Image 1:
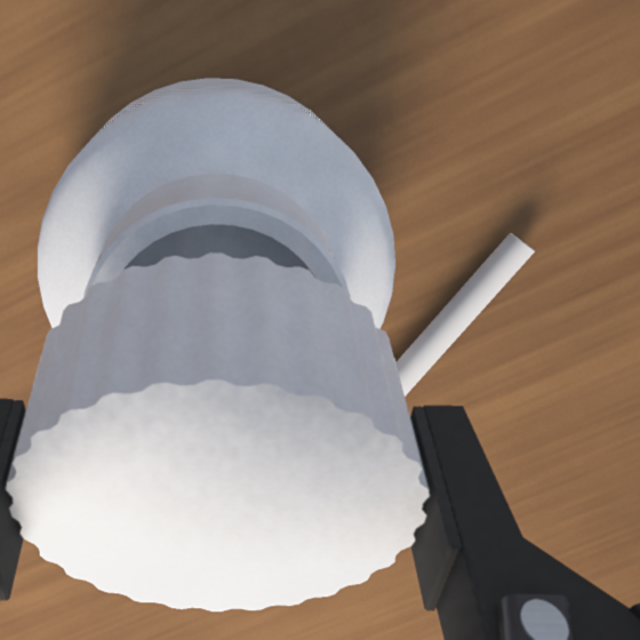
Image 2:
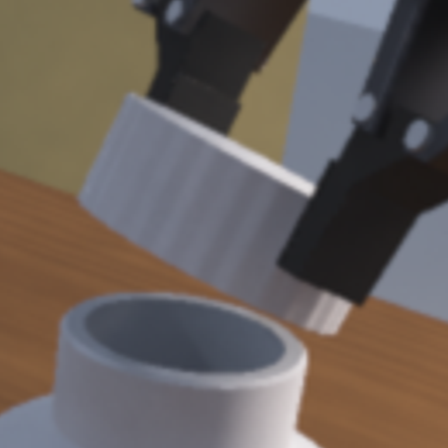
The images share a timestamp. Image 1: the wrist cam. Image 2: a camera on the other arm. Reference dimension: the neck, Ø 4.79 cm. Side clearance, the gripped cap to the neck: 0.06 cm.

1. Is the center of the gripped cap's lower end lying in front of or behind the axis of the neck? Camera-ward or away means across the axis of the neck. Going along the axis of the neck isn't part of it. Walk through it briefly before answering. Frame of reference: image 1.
Image 1: leading end at [216, 386], neck at [216, 332]
Image 2: leading end at [207, 264], neck at [185, 334]
Let g be the gap along the axis, d the offset away from image 1's camera, and s the offset to the right in image 1
s ≈ -0.1 mm
In image 1 it looks 8.3 mm out along the axis: 0.43 g + 0.9 d = 8.3
In image 2 it looks 13.5 mm out along the axis: 0.94 g + 0.18 d + 0.29 s = 13.5
Solving: g = 13.9 mm, d = 2.6 mm
Final answer: Behind
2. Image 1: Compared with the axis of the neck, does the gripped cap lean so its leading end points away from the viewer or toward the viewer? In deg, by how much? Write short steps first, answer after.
Leading end at [216, 386]
20 mm back along its center line: [215, 507]
If it were straight, that would be at [217, 466]
The difference has a component of 48.1 px away from the viewer
At about 6.58 px/mm, that's 48.1 / 6.58 = 7.3 mm
Its rear end leans asin(7.3 / 20) = 21° that way, so its leading end points toward the viewer
Final answer: 21° toward
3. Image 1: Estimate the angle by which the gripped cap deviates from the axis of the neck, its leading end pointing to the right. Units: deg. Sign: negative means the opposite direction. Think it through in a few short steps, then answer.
Leading end at [216, 386]
20 mm back along its center line: [215, 507]
If it were straight, that would be at [217, 466]
The difference has a component of 2.9 px to the left
At about 7.65 px/mm, that's 2.9 / 7.65 = 0.4 mm
Its rear end leans asin(0.4 / 20) = 1° that way, so its leading end points to the right
Final answer: 1
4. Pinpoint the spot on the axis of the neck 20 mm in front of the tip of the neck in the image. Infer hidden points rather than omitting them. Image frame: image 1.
[217, 392]
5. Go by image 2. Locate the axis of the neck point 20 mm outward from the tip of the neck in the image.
[200, 233]
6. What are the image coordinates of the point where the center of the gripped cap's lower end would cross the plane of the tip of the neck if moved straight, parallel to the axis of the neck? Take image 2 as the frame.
[197, 333]
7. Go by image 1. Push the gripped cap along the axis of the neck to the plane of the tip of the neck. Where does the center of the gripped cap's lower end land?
[215, 345]
